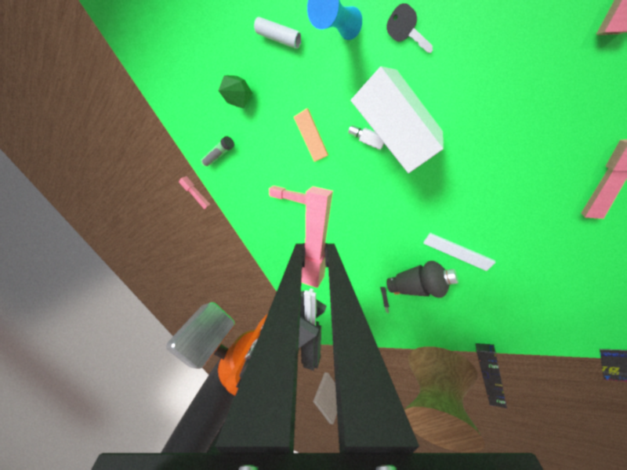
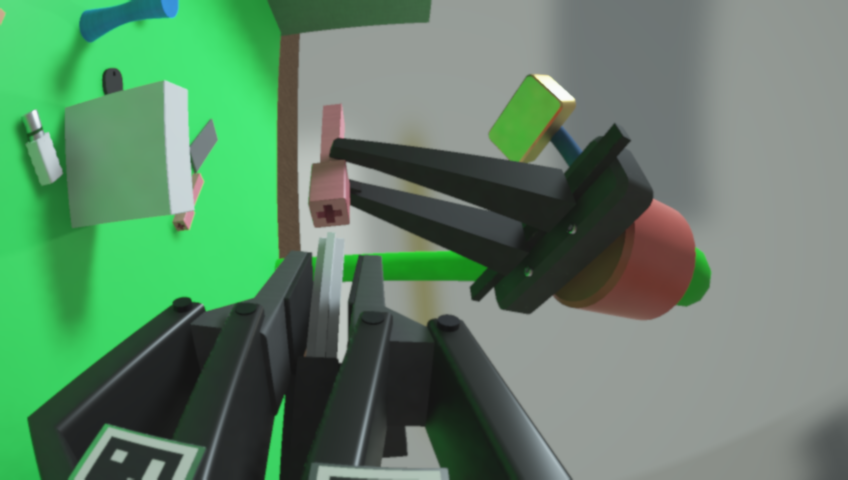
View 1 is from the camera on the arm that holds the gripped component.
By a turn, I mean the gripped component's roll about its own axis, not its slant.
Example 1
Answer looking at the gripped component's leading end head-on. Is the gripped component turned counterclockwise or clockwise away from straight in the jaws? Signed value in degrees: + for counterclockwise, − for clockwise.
24
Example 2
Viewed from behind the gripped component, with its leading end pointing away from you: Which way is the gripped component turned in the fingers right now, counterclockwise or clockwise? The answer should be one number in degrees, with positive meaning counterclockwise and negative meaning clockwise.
-24
